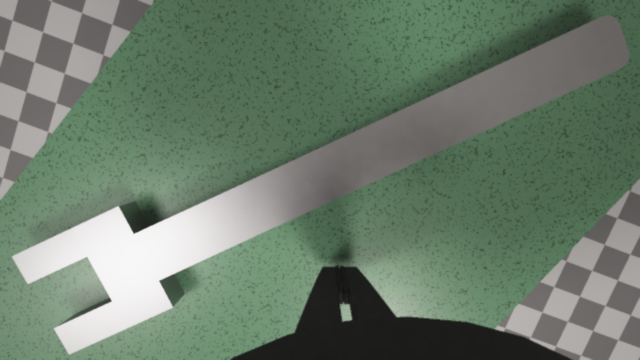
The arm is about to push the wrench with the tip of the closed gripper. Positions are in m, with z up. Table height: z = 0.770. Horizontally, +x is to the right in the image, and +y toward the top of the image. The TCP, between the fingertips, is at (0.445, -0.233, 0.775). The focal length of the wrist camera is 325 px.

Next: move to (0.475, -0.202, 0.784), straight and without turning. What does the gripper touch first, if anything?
Nothing

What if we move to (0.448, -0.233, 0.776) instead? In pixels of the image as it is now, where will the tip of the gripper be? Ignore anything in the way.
(345, 271)

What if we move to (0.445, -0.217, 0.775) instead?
(339, 233)

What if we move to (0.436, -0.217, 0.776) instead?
(317, 232)
